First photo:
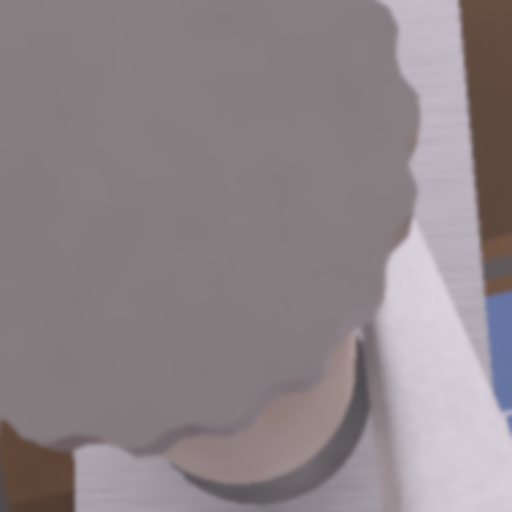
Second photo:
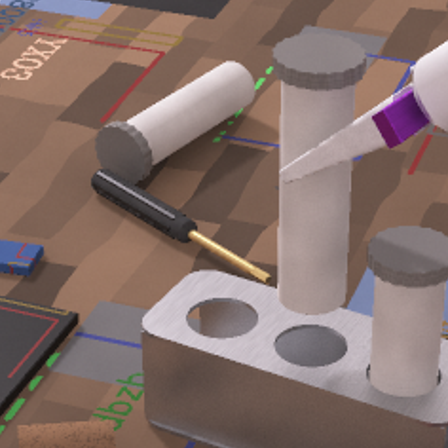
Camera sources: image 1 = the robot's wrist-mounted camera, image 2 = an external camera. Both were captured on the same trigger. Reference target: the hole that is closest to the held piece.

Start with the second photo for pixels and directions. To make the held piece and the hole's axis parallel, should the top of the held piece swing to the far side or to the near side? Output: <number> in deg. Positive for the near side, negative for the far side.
0

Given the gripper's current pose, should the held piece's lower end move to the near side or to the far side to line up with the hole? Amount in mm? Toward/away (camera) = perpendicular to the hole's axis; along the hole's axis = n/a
far side, 0.7 mm

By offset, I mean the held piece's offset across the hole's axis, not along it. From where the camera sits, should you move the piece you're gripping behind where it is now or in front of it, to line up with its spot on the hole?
Behind

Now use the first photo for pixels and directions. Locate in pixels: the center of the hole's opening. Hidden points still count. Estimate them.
(256, 387)

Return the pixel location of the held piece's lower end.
(238, 365)

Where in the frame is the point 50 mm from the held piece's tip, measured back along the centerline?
(200, 297)

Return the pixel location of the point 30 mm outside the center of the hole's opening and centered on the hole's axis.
(241, 358)

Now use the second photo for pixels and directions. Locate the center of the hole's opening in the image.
(311, 345)

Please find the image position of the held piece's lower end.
(311, 297)

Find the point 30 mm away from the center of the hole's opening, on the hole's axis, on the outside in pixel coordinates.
(312, 283)

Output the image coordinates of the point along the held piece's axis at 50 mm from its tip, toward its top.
(315, 187)

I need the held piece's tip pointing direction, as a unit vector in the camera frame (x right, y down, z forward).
[-0.03, 0.82, 0.58]

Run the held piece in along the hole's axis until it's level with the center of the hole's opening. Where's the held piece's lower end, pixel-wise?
(310, 346)

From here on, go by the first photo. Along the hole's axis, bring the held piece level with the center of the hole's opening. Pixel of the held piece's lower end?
(250, 387)
